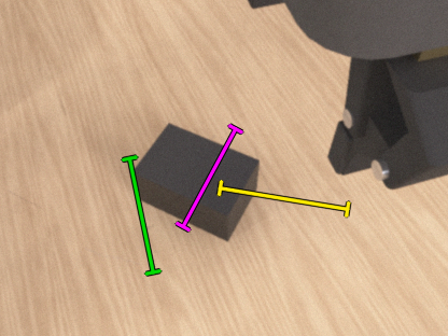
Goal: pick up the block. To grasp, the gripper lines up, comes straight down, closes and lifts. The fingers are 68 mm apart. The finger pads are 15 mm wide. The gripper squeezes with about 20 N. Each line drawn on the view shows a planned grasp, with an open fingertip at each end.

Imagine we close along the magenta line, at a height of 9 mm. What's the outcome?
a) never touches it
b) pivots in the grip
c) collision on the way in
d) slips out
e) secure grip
e
